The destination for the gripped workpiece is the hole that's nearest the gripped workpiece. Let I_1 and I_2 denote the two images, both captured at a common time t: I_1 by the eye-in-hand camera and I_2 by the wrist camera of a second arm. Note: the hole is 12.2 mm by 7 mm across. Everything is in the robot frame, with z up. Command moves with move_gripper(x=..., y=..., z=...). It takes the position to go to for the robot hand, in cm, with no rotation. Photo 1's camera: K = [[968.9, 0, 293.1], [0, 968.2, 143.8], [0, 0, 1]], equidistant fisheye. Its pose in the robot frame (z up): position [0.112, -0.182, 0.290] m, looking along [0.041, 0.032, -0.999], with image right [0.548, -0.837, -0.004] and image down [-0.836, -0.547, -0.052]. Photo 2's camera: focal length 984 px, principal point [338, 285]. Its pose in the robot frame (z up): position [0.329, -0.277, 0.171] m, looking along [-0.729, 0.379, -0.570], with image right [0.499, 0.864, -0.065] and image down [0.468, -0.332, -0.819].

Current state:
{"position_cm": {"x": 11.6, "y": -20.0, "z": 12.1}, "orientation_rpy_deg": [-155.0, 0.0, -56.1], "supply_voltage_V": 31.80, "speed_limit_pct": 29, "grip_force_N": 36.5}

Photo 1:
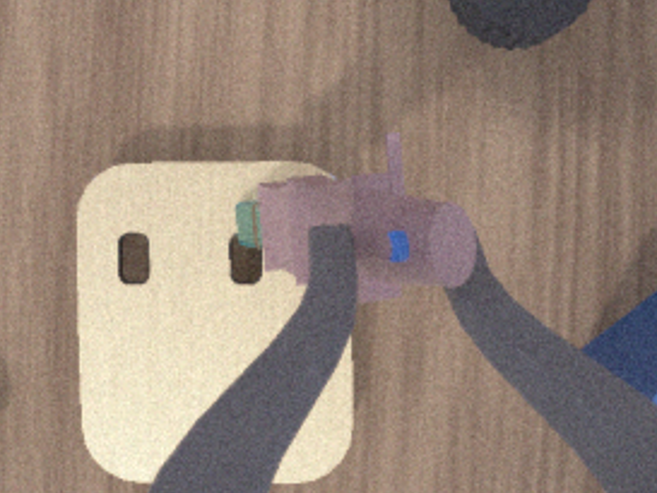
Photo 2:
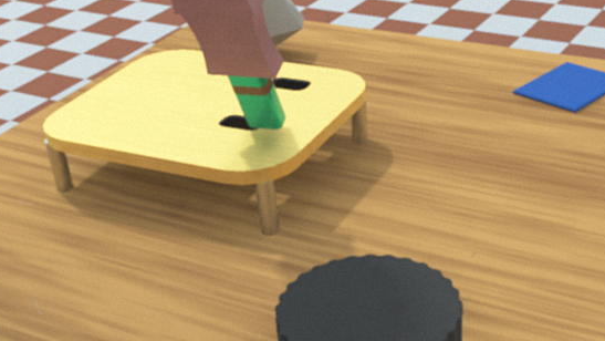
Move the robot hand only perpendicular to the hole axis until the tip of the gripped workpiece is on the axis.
move_gripper(x=10.8, y=-20.4, z=12.1)
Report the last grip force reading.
36.5 N
